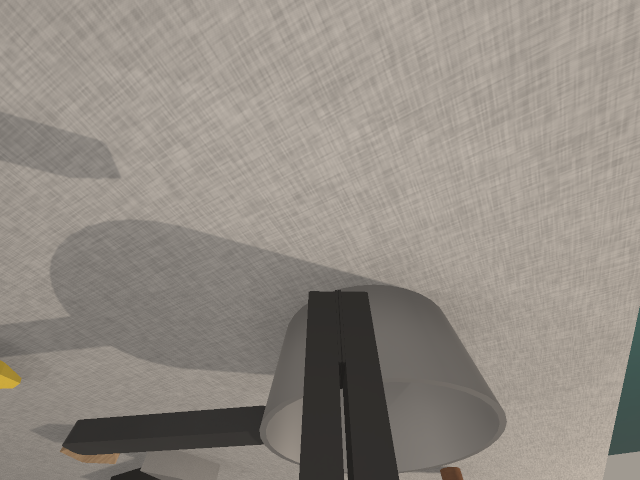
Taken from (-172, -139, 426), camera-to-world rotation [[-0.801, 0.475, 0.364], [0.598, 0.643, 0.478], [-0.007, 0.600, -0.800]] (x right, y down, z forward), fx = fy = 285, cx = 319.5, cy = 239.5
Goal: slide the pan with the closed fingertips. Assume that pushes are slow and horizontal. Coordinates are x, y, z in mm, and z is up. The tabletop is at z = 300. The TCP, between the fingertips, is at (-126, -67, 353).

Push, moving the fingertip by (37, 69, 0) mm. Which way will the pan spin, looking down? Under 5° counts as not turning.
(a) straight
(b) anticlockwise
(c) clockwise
a
